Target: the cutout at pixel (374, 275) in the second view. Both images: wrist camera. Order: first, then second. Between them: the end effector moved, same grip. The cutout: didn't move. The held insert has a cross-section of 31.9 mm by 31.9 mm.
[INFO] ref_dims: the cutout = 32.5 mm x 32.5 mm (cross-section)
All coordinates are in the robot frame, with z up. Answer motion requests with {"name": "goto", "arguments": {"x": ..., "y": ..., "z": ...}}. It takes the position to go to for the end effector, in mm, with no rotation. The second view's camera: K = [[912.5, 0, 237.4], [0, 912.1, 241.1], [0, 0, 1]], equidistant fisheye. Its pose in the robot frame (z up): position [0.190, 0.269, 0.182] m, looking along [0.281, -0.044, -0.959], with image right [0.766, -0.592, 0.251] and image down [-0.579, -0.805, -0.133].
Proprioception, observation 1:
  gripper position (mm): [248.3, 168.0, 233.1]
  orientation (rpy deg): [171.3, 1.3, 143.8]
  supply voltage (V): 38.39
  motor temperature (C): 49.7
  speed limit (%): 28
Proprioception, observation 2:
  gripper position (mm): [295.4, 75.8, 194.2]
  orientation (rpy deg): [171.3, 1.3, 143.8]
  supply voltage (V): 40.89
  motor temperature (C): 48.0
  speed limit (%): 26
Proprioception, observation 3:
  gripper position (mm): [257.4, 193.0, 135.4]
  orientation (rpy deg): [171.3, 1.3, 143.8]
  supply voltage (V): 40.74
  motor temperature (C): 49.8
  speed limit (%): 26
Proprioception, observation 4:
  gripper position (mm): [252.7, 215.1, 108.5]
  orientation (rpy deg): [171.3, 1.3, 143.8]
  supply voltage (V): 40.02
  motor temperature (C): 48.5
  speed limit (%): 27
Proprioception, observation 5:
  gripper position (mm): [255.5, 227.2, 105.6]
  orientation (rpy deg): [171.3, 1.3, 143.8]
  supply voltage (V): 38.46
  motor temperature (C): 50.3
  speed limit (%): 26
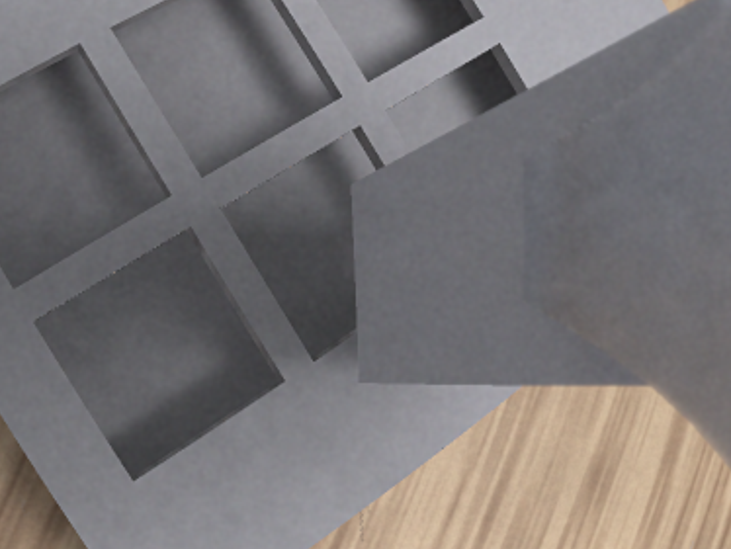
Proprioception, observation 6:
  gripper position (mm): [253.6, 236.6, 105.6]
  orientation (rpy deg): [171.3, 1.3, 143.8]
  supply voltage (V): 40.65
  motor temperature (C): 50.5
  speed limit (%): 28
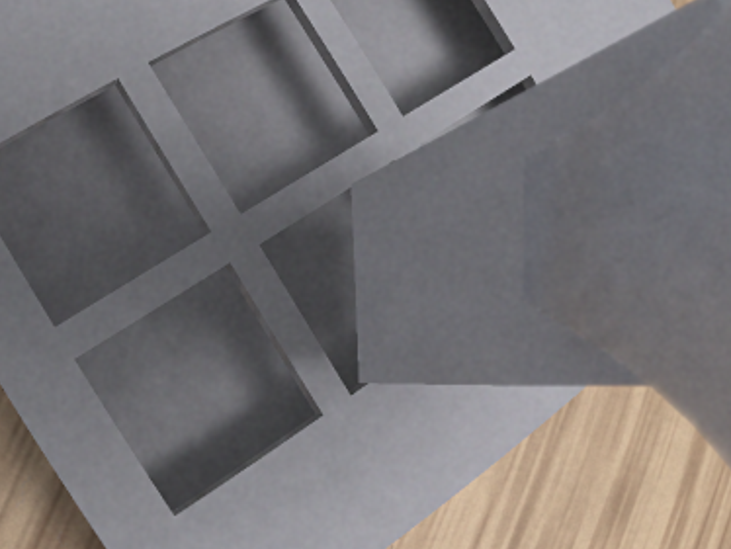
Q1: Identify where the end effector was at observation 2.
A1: [295.4, 75.8, 194.2]

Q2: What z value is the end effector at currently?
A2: 105.6 mm

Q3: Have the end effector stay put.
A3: {"name": "goto", "arguments": {"x": 253.6, "y": 236.6, "z": 105.6}}

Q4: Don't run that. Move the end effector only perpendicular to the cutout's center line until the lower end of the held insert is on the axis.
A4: {"name": "goto", "arguments": {"x": 253.0, "y": 241.2, "z": 105.6}}
